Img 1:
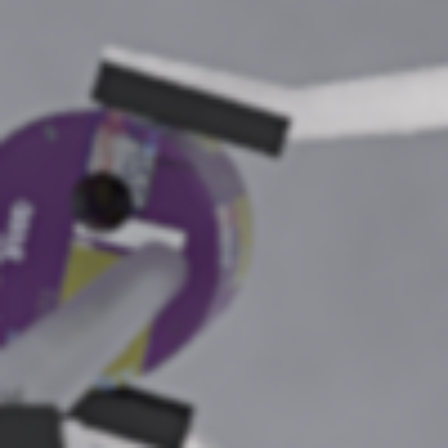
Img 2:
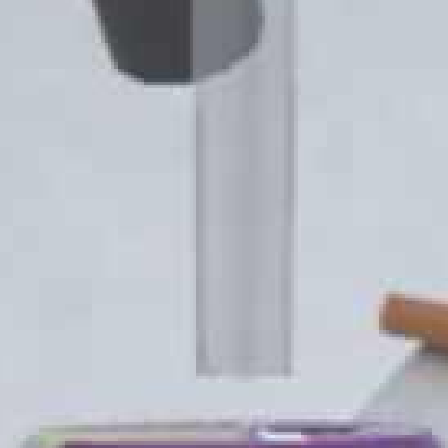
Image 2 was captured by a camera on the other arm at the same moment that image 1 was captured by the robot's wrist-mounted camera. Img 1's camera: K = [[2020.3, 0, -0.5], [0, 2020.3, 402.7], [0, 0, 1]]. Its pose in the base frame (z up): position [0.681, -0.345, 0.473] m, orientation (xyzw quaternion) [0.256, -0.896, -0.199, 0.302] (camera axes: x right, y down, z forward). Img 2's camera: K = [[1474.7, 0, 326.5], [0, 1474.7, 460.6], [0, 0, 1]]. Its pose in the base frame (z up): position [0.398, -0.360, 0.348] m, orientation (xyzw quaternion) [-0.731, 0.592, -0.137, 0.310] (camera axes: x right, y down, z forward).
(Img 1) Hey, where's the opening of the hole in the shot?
(102, 202)
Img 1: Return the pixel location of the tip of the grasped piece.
(156, 270)
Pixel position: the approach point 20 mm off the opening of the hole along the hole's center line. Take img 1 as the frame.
(73, 213)
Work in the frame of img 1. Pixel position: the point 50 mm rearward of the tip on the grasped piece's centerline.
(107, 314)
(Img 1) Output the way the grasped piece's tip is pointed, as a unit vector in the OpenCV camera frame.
[0.20, -0.17, 0.97]
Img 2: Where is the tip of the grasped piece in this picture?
(245, 372)
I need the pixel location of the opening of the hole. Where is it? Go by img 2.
(312, 430)
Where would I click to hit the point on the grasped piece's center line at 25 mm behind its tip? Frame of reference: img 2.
(245, 91)
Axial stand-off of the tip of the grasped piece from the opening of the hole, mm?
6.0 mm
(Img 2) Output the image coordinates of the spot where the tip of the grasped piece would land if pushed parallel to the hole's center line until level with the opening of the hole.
(245, 438)
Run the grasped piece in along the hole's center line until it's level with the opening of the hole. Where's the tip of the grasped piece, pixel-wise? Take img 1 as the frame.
(163, 265)
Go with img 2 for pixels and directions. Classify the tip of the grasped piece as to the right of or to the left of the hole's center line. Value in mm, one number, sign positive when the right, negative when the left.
-6.3
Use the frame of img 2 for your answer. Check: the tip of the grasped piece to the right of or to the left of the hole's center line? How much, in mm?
Left, 6.3 mm
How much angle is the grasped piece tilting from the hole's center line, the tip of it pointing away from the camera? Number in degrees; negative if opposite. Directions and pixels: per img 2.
3.4
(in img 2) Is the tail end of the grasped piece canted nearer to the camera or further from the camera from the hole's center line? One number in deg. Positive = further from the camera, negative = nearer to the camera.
-3.4
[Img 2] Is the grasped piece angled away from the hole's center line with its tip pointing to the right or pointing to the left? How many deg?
Left, 0.7 degrees
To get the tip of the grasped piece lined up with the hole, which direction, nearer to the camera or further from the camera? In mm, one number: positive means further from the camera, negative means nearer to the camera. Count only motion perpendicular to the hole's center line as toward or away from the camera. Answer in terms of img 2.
11.8
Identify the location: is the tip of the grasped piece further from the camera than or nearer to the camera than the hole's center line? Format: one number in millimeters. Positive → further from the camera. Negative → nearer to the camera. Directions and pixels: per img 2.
-11.8
